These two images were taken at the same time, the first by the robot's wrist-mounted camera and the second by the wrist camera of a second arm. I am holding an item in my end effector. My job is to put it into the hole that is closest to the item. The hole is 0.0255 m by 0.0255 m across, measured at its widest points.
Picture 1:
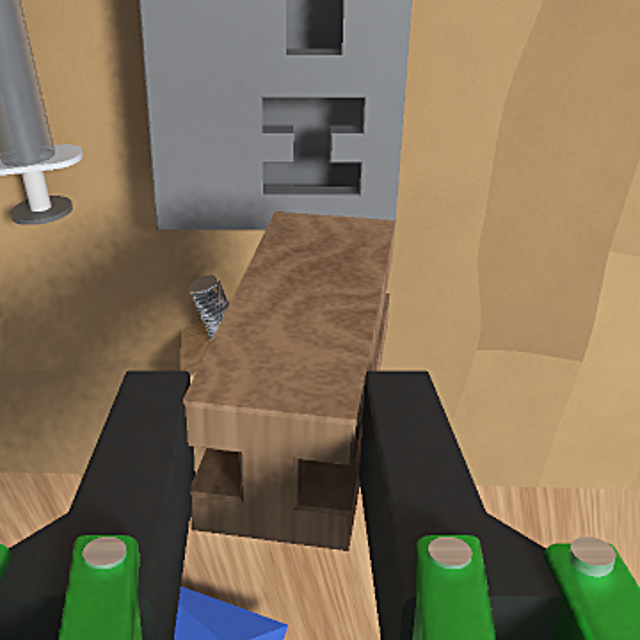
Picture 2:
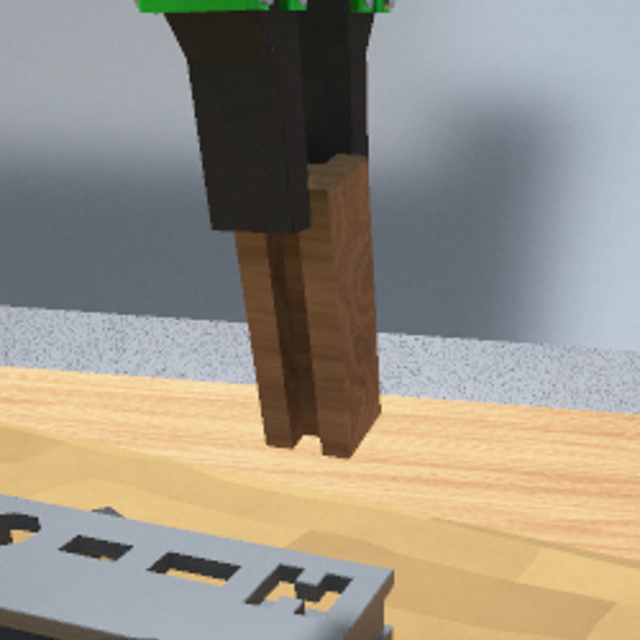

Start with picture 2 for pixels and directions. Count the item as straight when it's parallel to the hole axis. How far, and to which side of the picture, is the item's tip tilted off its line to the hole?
4° to the right
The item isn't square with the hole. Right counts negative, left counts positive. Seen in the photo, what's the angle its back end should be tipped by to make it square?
-4°
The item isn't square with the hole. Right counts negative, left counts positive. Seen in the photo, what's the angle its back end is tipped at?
4°
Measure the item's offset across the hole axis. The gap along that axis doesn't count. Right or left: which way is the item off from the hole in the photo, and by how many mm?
Right, 9.0 mm
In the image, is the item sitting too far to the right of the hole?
Yes
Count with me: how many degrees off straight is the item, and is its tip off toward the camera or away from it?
10 degrees, away from the camera.
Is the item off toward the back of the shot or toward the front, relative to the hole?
Toward the front
